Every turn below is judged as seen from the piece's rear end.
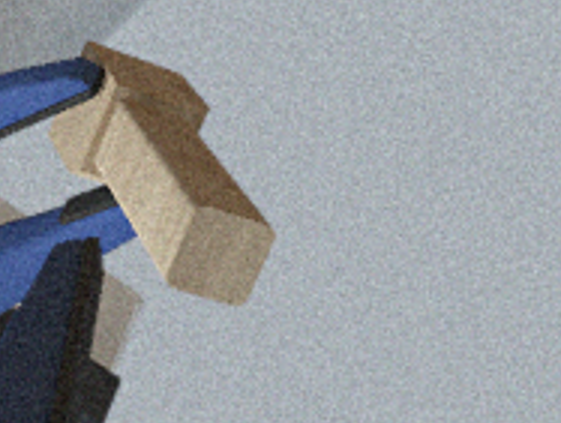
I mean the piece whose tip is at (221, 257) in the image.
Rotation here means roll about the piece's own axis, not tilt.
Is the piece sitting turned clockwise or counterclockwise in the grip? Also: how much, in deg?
Clockwise, 18.1°
